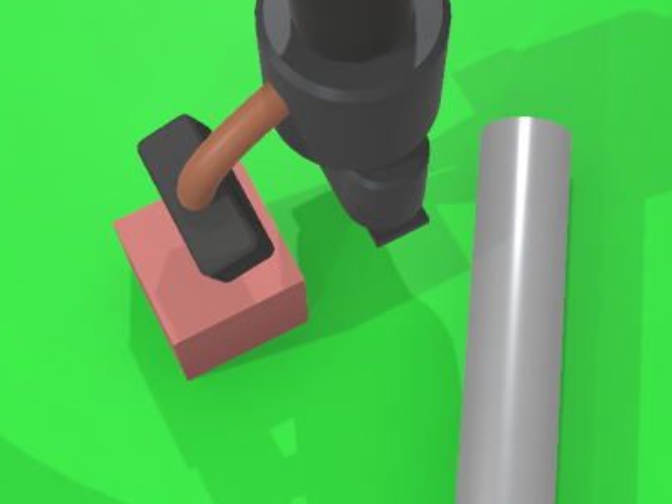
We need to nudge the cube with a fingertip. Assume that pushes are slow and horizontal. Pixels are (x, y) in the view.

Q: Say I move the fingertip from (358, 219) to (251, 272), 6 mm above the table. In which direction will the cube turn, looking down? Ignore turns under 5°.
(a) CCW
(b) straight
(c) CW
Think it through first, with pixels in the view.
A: In the view, it goes mostly left.
The center of mass is at (213, 273). Projected to the push's height, it's at (218, 289).
The push's line passes through the center of mass.
Pushing left, through the center of mass, slides it with almost no turn.
Answer: b
